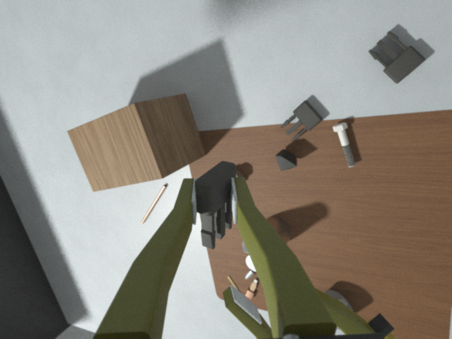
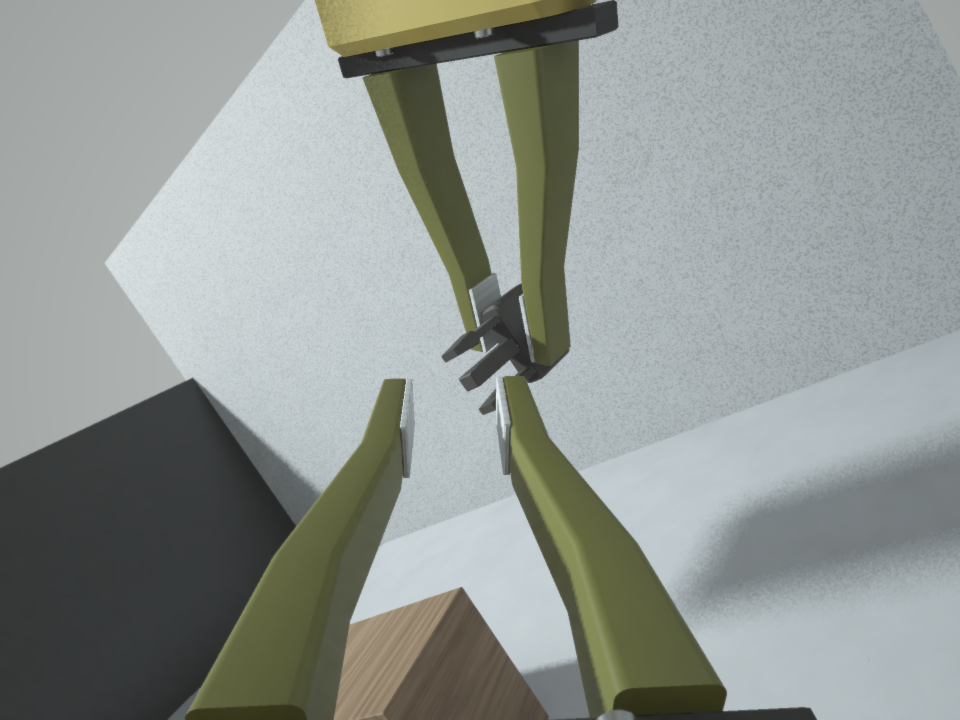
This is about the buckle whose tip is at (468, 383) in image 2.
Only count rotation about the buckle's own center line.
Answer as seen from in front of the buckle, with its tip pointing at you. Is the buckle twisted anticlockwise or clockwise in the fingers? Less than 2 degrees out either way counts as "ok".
anticlockwise
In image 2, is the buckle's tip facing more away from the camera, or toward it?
toward
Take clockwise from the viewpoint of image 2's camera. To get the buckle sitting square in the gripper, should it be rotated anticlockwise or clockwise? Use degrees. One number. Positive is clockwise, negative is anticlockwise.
31
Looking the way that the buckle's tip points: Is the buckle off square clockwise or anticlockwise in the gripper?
clockwise
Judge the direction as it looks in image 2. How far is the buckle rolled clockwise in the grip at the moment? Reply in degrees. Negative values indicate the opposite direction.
-31
